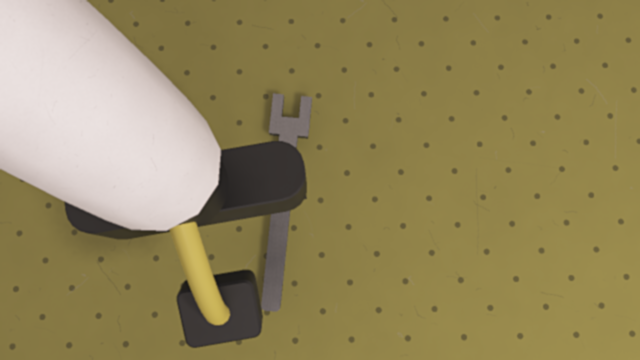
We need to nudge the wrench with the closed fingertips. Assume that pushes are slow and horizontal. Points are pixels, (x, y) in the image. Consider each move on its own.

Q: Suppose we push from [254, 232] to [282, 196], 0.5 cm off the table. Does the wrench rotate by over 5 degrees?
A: Yes

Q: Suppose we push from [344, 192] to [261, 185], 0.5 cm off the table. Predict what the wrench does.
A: It slides, and turns counterclockwise by about 15° (seen from above).

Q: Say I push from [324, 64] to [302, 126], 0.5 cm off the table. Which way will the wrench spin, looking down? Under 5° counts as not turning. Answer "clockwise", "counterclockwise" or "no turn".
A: no turn

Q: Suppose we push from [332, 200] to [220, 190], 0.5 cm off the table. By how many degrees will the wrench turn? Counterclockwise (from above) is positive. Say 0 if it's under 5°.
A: -40

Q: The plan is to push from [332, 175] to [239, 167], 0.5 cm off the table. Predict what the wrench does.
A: It slides, and turns counterclockwise by about 30° (seen from above).

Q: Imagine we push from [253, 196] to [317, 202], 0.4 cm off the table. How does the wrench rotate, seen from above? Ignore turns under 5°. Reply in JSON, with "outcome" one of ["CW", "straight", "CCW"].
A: {"outcome": "CCW"}

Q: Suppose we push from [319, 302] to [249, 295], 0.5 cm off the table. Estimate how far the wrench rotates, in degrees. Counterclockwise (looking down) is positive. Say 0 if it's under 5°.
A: -16

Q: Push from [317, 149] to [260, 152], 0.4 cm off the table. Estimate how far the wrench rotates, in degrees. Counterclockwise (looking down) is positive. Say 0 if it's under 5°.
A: 23

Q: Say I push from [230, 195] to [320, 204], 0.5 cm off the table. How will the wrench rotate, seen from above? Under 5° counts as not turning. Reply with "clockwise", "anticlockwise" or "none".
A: anticlockwise
